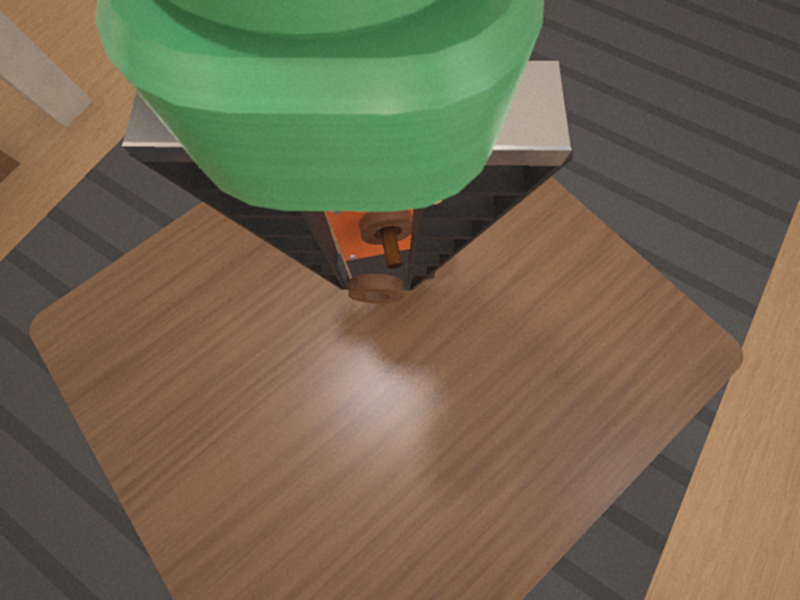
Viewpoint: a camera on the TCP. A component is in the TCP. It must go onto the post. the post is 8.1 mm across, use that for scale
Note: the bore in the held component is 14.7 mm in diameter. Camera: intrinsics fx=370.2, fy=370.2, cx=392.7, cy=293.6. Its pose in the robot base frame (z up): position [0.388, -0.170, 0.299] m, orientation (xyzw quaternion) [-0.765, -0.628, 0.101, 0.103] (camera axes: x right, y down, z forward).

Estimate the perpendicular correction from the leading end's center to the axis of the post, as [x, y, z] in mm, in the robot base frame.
[0.0, 10.9, 7.2]

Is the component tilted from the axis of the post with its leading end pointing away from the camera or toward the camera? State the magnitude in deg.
0.2 deg toward

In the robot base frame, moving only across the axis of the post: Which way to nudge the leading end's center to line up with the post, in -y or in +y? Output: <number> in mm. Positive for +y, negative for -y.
+10.9

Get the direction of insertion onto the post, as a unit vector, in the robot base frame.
[-1.00, 0.00, 0.00]

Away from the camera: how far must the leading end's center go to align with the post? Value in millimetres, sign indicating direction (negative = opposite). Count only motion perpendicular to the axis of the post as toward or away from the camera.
-7.0

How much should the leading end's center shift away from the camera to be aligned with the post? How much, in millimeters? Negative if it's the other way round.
-7.0

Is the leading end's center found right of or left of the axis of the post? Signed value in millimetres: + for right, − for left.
-11.0

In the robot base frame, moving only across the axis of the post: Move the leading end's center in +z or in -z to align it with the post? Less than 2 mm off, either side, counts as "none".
+z

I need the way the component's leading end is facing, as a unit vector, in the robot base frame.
[-0.98, 0.20, 0.01]

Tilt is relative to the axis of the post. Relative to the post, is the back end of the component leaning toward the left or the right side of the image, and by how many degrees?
Toward the left side, 11.8 degrees

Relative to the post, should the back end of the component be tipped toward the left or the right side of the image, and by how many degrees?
Toward the right side, 11.8 degrees
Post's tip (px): [395, 266]
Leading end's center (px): [376, 282]
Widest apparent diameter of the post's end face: 16 px
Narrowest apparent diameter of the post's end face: 6 px
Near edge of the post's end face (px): [394, 263]
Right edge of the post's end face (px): [402, 264]
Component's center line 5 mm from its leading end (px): [376, 291]
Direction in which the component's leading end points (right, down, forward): [0.01, -0.96, 0.28]
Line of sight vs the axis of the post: 69.4 deg
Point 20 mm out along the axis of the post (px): [402, 303]
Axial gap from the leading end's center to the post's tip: 4.3 mm
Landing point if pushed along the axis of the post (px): [374, 274]
